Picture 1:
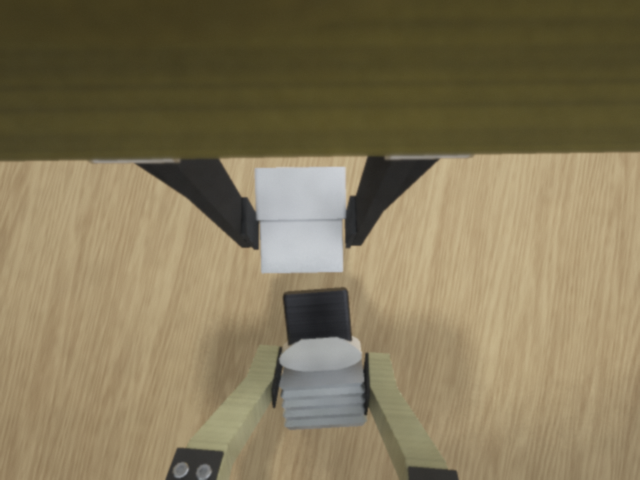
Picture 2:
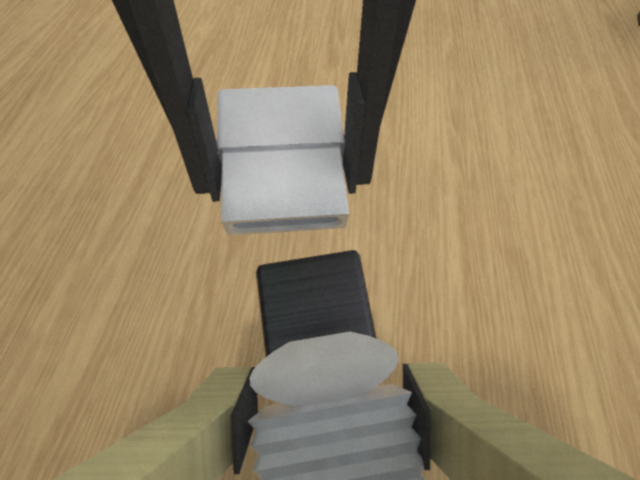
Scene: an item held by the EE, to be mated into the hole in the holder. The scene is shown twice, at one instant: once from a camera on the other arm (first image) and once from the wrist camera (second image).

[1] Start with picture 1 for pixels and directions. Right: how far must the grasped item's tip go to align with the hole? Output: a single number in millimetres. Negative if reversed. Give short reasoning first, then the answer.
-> Tip at (314, 290), hole at (302, 270)
Gap along the axis ≈ 10.0 mm
Pushed straight in, it lands at (314, 269)
Its miss has a component of 12.0 px right
Scale that way ≈ 2.23 px/mm
Offset = 12.0 / 2.23 = 5.4 mm
Answer: -5.4
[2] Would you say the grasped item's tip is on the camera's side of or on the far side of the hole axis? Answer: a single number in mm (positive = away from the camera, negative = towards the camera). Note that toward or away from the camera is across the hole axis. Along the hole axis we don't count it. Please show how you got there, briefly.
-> Picture 1: tip at (314, 290), hole at (302, 270)
Picture 2: tip at (307, 259), hole at (286, 225)
Let g be the gap along the axis, d the offset away from picture 1's camera, and s the offset to the right in picture 1
s ≈ 5.4 mm
In picture 1 it looks 9.4 mm out along the axis: 0.98 g - 0.18 d = 9.4
In picture 2 it looks 10.1 mm out along the axis: 0.92 g + 0.4 d = 10.1
Solving: g = 10.0 mm, d = 2.2 mm
Answer: 2.2
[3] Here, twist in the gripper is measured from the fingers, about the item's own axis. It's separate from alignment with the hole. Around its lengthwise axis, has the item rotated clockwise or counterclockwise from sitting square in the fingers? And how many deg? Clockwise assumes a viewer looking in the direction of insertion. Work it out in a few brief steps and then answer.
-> Across its tip, its midline runs from (284, 293) to (345, 288)
Square in the fingers, that would run from (284, 292) to (345, 288)
So it's rolled about 1° clockwise
Answer: clockwise, 1 degree
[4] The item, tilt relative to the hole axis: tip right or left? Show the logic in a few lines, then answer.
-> Tip at (314, 290)
50 mm back along its center line: (324, 390)
If it were straight, that would be at (316, 395)
The difference has a component of 8.3 px right
At about 2.12 px/mm, that's 8.3 / 2.12 = 3.9 mm
Its tail end leans asin(3.9 / 50) = 4° that way, so its tip points left
Answer: left
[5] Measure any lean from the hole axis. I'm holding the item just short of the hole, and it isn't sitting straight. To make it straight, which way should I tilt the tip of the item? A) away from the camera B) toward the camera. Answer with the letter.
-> A
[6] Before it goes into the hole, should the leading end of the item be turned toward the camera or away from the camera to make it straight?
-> away
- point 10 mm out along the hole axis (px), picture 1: (303, 292)
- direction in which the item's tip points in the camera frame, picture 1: [-0.09, -0.98, -0.18]
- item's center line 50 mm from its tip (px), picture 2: (337, 451)
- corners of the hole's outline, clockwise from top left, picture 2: (232, 224), (338, 217), (337, 225), (235, 232)
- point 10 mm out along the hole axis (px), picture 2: (288, 257)
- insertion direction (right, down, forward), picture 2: [-0.09, -0.92, 0.37]
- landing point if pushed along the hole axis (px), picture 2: (304, 227)
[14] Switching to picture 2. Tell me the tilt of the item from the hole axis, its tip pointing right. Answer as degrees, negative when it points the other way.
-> -4
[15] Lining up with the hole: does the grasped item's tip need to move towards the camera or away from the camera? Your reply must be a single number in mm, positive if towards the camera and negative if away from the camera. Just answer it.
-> 2.6
